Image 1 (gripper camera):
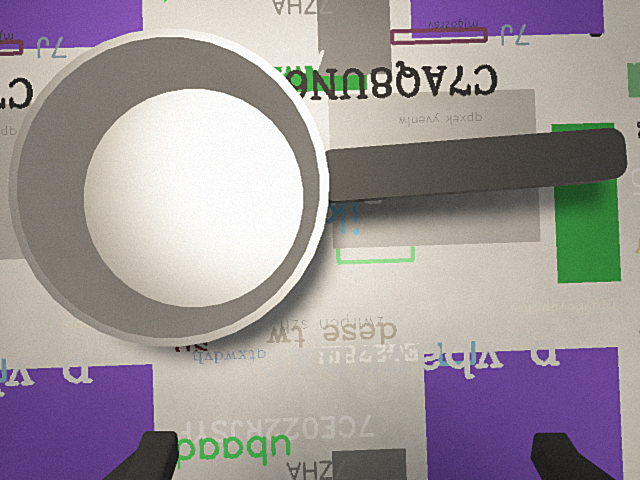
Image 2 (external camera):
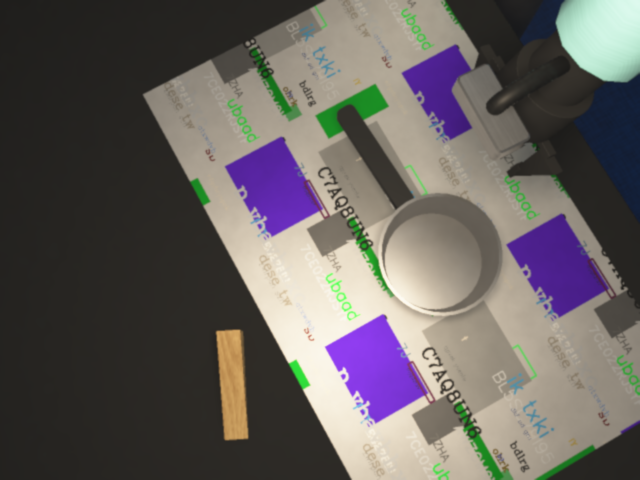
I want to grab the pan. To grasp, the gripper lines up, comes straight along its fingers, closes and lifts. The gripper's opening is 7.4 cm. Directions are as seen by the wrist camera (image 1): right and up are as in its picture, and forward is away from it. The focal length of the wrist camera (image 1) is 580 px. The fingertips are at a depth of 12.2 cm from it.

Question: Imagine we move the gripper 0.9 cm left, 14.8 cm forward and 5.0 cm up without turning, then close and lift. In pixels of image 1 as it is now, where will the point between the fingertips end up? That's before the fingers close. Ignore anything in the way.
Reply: [315, 224]

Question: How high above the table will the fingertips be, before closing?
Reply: 2.5 cm

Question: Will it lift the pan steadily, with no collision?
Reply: No.

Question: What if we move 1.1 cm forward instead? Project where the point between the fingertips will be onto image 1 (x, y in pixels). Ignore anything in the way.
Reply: [353, 428]

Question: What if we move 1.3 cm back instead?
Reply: [360, 468]
